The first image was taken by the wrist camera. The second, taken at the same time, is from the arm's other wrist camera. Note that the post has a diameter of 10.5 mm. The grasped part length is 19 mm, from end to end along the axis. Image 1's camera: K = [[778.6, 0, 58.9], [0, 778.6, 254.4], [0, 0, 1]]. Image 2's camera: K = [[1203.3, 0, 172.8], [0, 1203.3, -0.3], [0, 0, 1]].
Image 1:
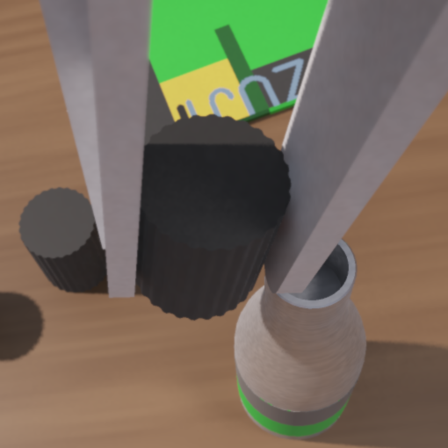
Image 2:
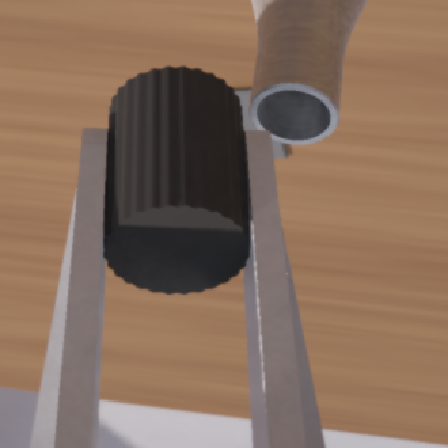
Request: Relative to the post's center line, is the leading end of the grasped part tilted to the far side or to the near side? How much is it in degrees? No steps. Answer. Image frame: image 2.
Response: Far side, 1 degree
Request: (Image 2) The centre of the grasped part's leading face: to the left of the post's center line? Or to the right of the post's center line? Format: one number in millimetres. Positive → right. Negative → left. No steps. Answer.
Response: -13.5
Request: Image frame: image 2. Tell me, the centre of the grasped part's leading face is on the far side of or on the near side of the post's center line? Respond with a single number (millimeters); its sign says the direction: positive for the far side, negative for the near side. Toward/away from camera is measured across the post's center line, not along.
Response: -0.3
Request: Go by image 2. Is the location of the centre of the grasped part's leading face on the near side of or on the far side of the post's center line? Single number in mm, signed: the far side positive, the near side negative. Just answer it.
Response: -0.3
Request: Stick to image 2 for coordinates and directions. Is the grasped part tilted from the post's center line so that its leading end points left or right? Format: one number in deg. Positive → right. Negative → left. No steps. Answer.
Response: -9
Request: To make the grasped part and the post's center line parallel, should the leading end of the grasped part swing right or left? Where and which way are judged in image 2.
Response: Right
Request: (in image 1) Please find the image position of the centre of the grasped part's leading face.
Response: (194, 260)
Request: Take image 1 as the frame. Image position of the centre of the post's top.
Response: (310, 266)
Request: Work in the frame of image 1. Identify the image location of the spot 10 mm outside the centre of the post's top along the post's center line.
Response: (315, 231)
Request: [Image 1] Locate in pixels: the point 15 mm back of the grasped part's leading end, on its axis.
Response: (206, 200)
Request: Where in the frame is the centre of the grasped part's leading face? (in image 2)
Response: (175, 112)
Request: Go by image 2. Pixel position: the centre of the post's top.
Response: (293, 115)
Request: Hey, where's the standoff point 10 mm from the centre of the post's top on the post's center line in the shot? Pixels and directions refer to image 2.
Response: (285, 183)
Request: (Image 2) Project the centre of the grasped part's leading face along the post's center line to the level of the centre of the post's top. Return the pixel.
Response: (179, 94)
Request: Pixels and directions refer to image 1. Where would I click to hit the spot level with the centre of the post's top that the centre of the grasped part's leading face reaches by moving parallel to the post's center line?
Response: (195, 268)
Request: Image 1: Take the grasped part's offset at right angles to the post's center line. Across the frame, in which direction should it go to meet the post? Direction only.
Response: right
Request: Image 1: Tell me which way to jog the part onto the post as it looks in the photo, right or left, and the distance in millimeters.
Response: Right, 13.5 millimeters
